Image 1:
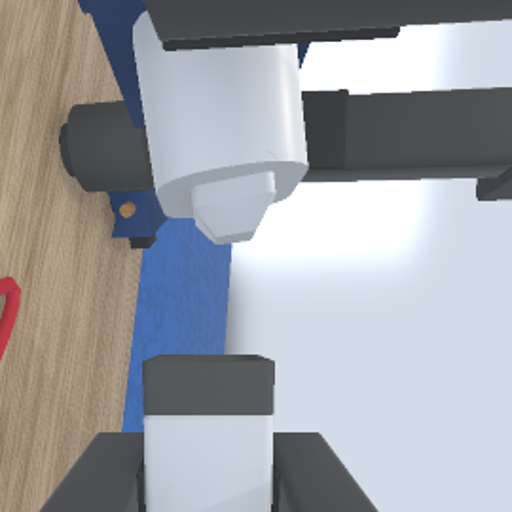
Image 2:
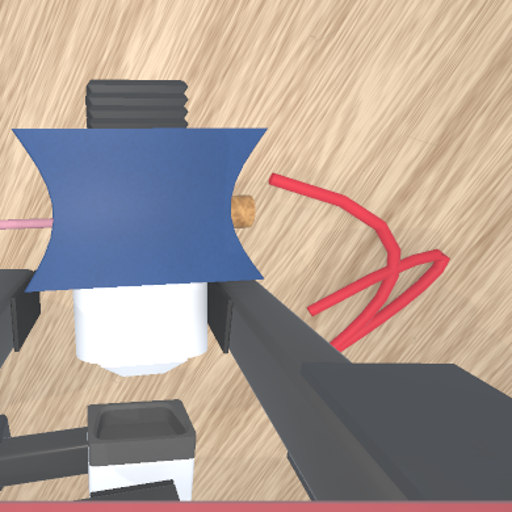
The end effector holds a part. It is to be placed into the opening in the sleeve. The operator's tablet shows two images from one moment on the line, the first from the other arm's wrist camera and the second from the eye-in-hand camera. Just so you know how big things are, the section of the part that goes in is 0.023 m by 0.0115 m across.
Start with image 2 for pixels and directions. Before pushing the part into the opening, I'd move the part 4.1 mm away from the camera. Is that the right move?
No. Tilt the part's tail end 3° right and 8° towards the camera, pivoting on its tip. Then make that move, and guide it straight in.
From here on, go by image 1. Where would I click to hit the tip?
(234, 238)
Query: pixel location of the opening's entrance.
(208, 357)
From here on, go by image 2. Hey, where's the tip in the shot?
(142, 370)
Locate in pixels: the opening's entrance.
(139, 419)
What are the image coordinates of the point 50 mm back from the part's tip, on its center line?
(136, 181)
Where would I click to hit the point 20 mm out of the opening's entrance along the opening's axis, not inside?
(140, 358)
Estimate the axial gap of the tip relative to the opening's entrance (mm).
18.4 mm
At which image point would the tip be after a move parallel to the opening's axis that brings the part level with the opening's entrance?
(140, 428)
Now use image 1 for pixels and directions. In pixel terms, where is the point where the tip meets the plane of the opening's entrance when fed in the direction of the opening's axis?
(233, 357)
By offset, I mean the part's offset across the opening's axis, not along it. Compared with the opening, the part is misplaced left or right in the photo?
Right
